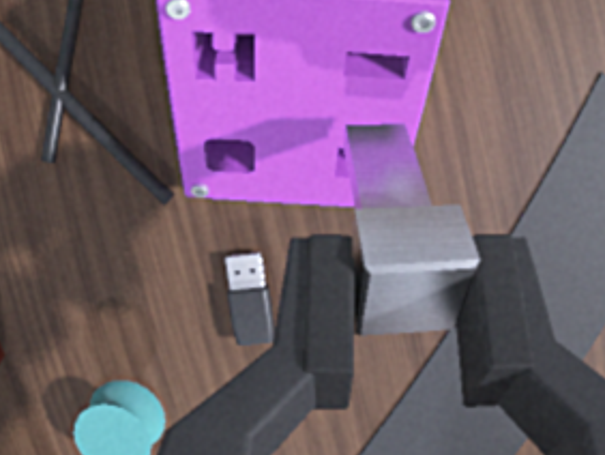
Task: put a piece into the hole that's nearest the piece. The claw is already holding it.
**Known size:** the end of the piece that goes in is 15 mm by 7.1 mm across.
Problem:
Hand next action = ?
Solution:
Swing the piece's tail end 7.0° left and 9.6° farther from the camera, pivoting on its tip. Shift the piece 1.8 mm right and 11.3 mm closer to the camera. Then slide it straight in.
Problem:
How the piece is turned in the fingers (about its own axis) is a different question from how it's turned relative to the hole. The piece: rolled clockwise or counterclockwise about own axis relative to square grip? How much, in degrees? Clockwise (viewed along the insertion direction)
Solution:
Clockwise, 2.4°
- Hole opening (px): (376, 66)
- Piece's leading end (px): (374, 135)
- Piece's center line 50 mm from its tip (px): (413, 294)
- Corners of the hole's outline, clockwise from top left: (346, 51), (410, 56), (404, 79), (343, 75)
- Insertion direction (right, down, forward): [0.04, -0.75, 0.66]
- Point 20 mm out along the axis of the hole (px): (380, 123)
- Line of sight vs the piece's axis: 38.3°
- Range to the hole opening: 15.4 cm
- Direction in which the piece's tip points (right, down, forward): [-0.05, -0.62, 0.79]
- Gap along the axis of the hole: 13.1 mm
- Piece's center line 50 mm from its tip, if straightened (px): (382, 319)
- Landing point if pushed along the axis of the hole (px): (371, 98)
